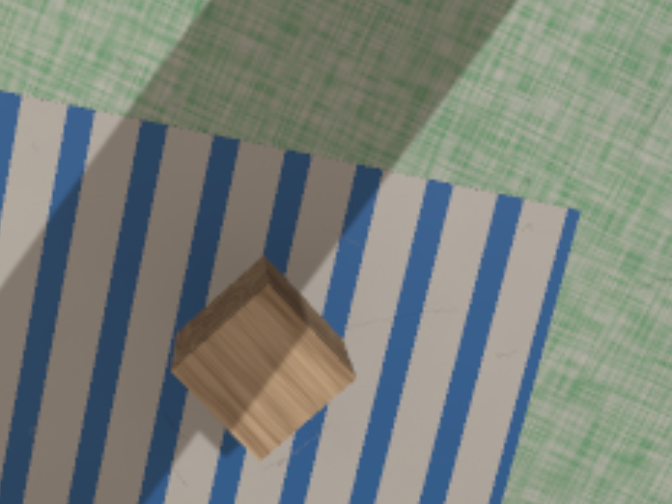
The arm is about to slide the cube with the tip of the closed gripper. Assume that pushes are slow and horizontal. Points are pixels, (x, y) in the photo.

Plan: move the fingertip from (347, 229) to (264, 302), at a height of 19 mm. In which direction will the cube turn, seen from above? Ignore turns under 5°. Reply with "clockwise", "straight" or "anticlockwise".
anticlockwise
